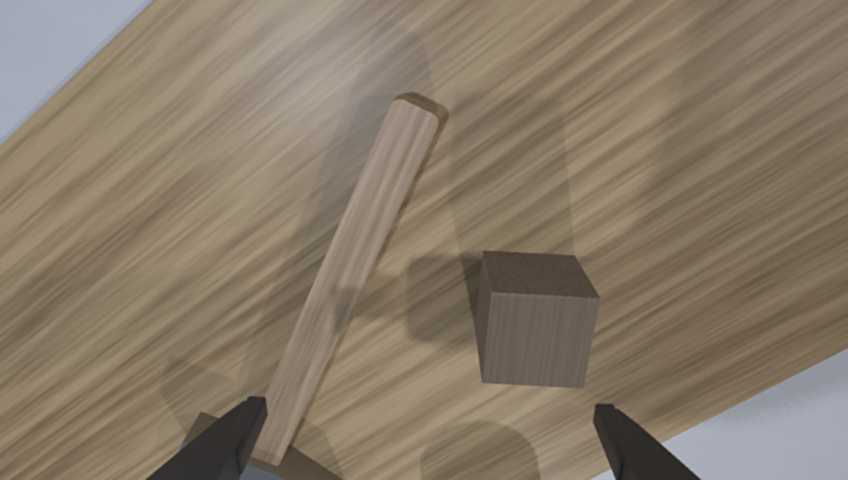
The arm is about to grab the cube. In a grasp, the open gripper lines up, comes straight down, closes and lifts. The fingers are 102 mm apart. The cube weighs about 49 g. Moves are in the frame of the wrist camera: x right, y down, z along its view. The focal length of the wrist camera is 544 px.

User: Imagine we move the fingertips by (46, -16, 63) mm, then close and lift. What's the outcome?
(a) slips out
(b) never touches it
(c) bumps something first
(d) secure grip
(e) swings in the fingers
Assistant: d

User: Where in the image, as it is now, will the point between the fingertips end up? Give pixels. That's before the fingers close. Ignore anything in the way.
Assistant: (536, 326)

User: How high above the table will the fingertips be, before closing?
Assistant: 33 mm
